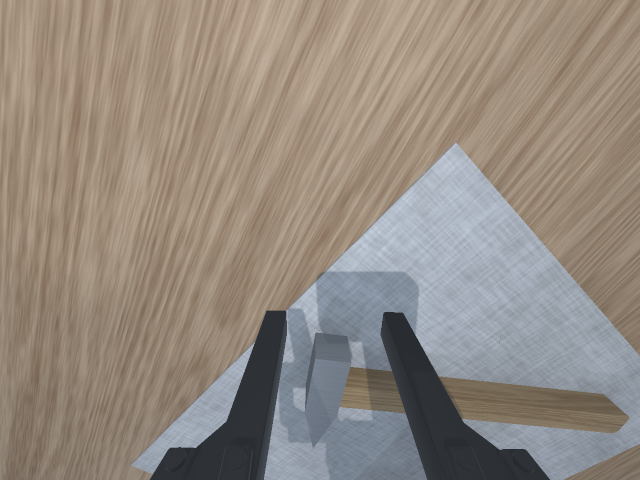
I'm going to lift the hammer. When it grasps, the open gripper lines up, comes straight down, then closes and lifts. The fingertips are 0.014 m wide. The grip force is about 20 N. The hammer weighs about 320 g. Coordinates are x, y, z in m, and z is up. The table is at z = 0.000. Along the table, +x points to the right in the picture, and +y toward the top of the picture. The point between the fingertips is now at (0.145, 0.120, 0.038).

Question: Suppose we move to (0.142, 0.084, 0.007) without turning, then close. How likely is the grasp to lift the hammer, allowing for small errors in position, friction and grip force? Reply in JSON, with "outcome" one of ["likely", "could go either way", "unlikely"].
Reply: {"outcome": "could go either way"}
